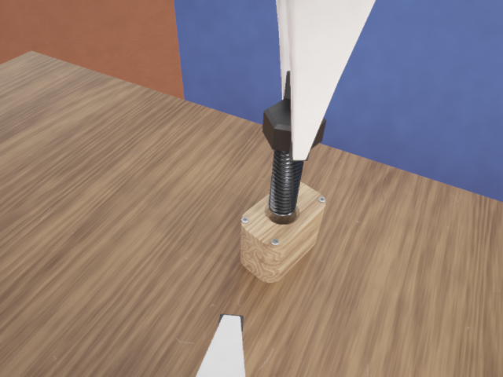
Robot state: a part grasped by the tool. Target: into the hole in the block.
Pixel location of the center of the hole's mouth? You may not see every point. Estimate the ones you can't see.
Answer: (282, 211)
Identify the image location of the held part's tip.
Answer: (281, 206)
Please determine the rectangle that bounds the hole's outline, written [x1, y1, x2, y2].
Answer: [267, 200, 297, 222]
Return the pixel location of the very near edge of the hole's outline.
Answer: (280, 222)
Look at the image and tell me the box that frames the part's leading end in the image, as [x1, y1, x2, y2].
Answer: [269, 197, 294, 216]
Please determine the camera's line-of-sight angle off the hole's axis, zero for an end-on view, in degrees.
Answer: 42°
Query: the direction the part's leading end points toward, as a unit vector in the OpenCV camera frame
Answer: [-0.04, 0.71, 0.71]
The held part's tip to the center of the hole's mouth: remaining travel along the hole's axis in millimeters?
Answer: 5 mm
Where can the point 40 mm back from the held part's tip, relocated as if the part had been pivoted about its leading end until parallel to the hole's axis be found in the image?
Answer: (287, 164)
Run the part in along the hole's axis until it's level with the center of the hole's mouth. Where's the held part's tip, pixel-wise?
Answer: (281, 211)
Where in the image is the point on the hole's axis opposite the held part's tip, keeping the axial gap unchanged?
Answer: (282, 206)
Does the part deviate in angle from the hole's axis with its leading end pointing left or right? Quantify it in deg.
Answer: 0°
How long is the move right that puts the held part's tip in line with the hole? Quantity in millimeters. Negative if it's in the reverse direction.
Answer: 1
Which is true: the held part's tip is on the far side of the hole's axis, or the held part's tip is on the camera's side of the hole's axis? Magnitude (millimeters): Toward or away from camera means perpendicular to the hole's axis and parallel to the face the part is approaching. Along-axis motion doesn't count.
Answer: 0 mm
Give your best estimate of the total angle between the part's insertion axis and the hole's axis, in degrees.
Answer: 0°
